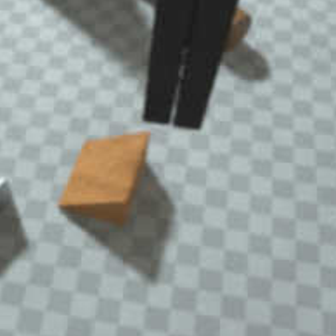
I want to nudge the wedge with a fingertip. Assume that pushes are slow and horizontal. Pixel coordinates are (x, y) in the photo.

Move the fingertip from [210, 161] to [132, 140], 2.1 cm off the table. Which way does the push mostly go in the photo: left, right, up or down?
left

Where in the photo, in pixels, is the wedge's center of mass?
[112, 177]

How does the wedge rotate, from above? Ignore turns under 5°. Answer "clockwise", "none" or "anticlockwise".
anticlockwise
